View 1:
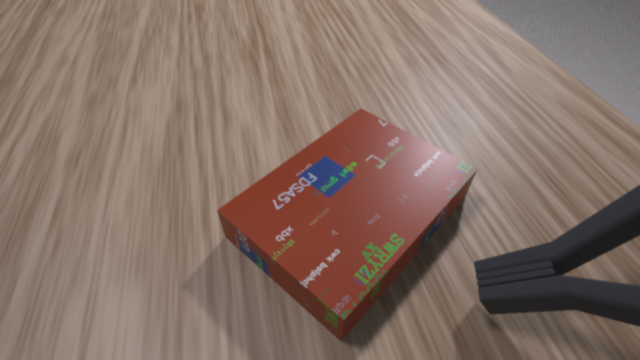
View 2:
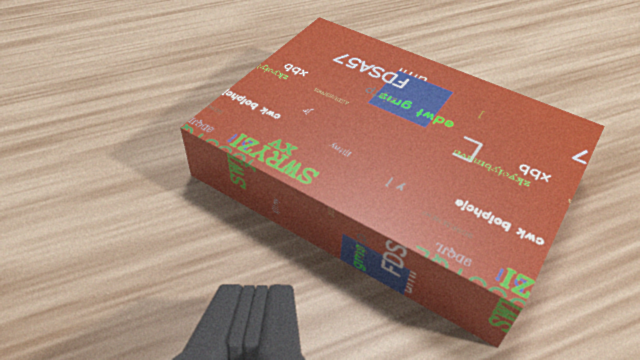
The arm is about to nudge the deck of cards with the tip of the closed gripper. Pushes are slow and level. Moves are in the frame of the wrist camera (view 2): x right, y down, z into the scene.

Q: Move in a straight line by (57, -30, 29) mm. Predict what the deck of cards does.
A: It slides, and turns counterclockwise by about 45° (seen from above).

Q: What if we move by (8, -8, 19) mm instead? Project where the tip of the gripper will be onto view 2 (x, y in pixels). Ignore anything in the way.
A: (300, 259)
